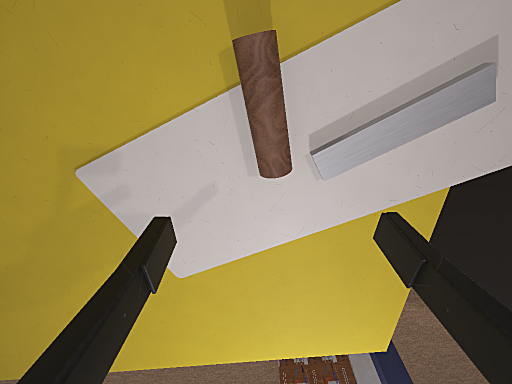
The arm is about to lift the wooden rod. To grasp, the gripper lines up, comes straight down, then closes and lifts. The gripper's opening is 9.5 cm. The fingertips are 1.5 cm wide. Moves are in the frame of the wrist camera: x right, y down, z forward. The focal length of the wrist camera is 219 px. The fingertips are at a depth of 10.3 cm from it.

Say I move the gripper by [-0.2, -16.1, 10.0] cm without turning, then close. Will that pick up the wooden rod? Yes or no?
Yes
